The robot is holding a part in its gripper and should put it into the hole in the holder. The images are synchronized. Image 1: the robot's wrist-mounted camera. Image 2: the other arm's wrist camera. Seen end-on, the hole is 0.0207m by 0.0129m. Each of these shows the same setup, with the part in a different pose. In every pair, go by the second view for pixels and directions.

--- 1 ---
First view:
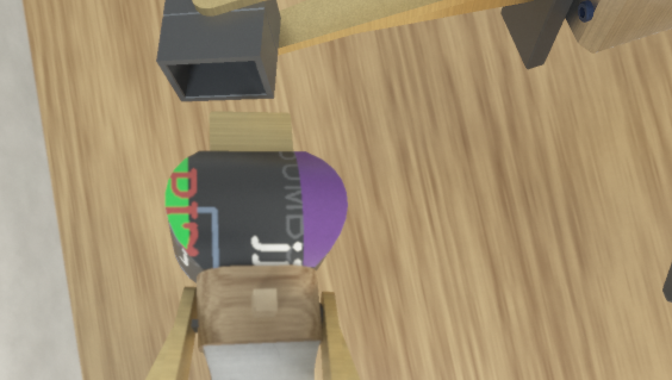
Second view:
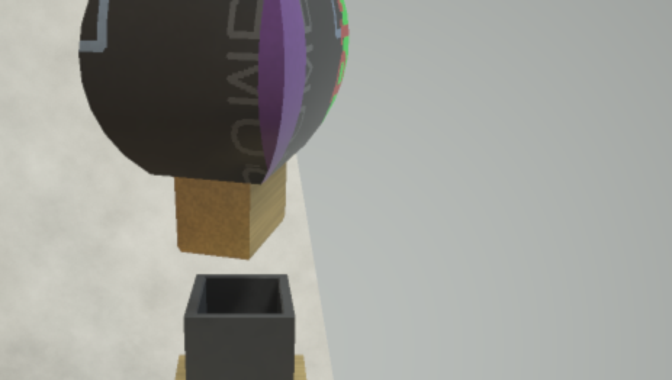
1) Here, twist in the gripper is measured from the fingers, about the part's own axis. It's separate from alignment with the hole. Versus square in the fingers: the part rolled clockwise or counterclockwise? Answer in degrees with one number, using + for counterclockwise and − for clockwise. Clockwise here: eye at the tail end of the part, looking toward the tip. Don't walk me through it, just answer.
-5

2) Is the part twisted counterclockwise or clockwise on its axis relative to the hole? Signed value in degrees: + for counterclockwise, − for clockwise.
-17

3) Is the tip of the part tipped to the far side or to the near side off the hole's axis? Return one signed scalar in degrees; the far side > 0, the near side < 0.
8

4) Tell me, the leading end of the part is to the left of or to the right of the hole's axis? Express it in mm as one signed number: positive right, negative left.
-0.8

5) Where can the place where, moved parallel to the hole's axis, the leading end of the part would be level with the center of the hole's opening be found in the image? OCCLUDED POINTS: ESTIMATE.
(235, 309)

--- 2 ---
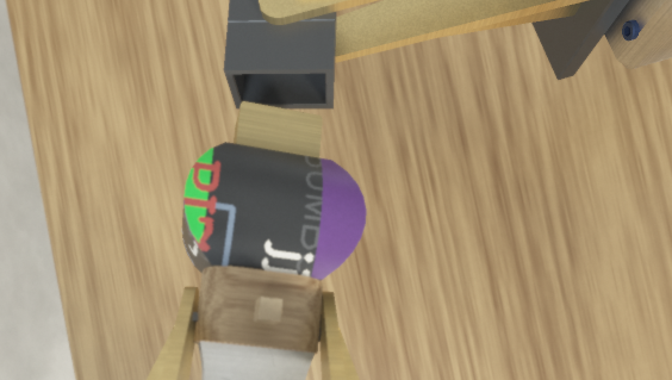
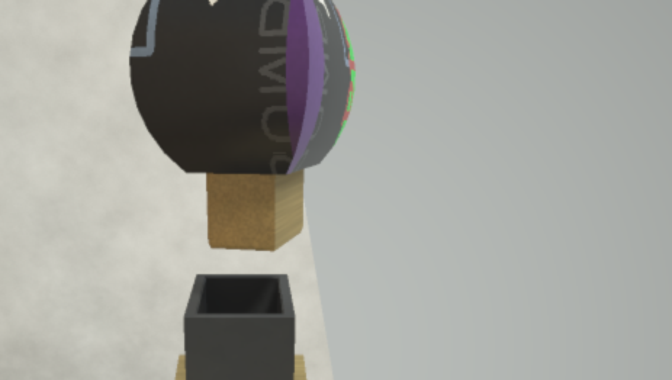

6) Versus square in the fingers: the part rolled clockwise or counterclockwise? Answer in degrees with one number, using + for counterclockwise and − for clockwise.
-10

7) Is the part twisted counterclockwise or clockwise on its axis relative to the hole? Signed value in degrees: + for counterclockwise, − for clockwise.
-17

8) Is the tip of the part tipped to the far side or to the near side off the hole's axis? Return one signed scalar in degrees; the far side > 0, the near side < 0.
-2

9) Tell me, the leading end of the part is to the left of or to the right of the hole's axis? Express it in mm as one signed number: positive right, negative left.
2.9

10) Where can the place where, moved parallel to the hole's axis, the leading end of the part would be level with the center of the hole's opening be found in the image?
(258, 293)

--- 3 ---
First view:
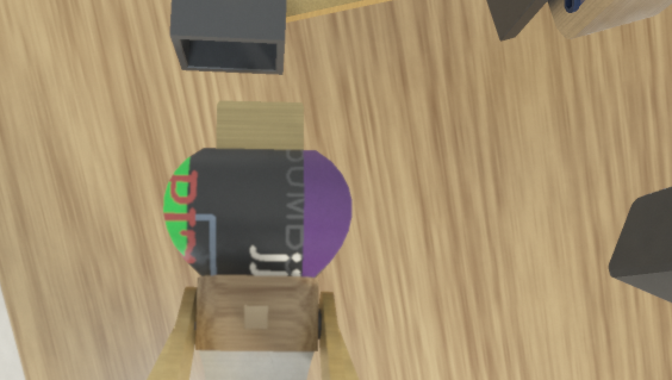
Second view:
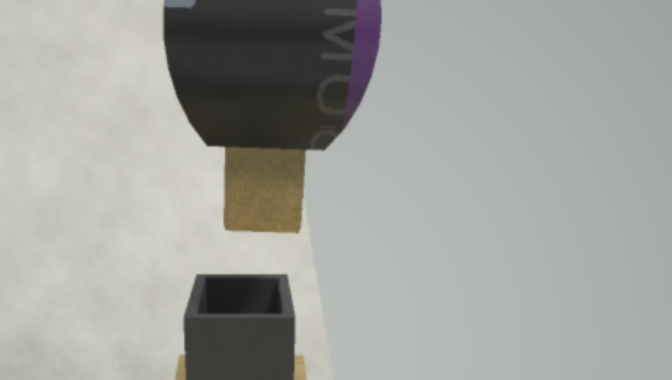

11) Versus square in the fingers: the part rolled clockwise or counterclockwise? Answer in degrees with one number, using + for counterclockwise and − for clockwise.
0

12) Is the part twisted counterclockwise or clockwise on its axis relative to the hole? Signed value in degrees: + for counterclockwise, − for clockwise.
0

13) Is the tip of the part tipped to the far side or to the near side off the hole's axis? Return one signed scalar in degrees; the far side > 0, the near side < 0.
1

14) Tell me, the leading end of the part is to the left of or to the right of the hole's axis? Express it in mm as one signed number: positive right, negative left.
3.2

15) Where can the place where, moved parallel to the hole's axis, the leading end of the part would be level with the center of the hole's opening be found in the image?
(260, 307)

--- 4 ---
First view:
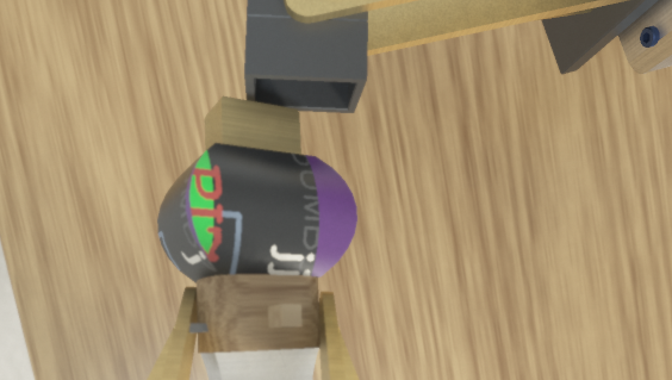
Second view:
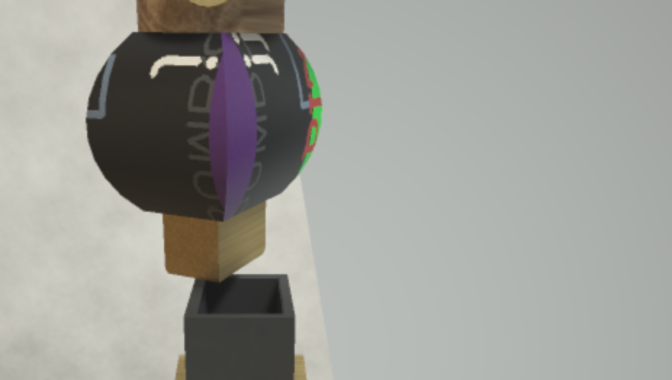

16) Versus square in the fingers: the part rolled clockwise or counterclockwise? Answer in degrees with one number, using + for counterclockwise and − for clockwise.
-26

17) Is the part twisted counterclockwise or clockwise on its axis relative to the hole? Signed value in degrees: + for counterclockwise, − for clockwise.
-26

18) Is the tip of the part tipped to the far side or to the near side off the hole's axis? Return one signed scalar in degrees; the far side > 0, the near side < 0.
4

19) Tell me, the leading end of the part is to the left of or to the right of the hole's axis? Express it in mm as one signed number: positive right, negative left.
-3.9

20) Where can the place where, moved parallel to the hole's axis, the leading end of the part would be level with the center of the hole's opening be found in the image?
(217, 276)

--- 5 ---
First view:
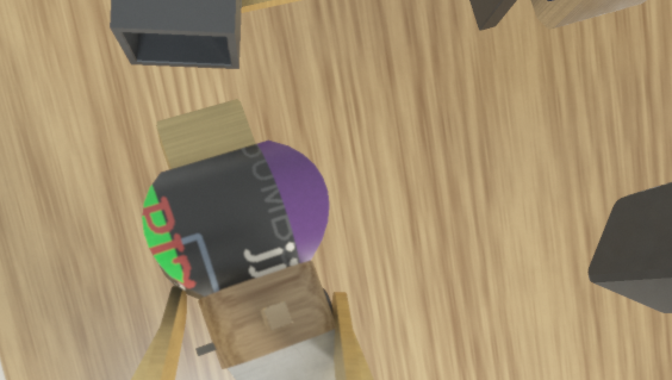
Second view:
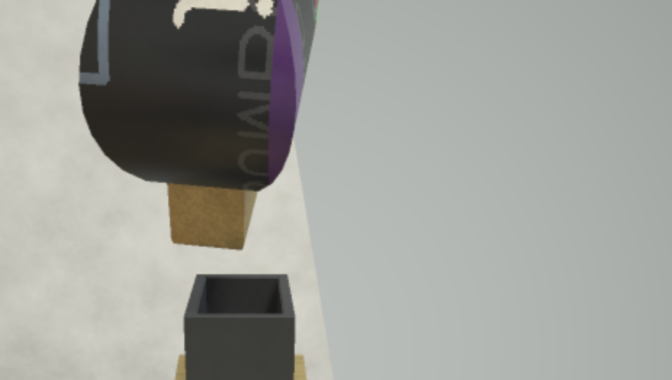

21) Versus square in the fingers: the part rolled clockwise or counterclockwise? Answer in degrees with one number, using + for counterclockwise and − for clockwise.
-7

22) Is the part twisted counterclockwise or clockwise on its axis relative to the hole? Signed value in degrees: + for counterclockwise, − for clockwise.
-8

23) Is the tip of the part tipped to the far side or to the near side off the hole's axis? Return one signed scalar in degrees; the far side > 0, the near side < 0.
22

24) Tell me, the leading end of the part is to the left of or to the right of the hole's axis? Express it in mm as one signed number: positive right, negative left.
-3.4

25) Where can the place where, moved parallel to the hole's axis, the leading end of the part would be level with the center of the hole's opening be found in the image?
(220, 300)
